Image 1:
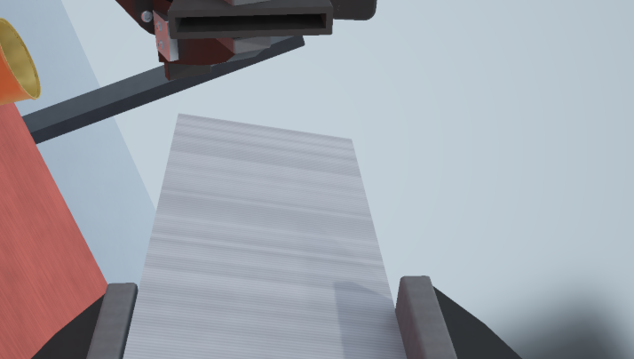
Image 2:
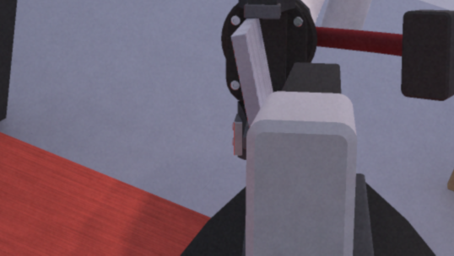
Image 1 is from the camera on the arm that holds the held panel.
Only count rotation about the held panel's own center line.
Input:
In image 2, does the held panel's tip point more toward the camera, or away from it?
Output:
Toward
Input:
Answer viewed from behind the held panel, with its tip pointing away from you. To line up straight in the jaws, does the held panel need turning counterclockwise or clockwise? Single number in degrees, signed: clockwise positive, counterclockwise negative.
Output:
-12
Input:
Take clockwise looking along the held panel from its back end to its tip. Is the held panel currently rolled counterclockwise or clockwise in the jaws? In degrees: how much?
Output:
Clockwise, 12°
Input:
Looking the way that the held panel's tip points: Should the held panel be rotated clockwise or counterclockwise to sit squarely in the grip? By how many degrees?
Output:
Counterclockwise, 12°
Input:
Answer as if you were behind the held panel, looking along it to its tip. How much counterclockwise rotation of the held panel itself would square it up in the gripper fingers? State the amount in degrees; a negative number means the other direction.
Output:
12
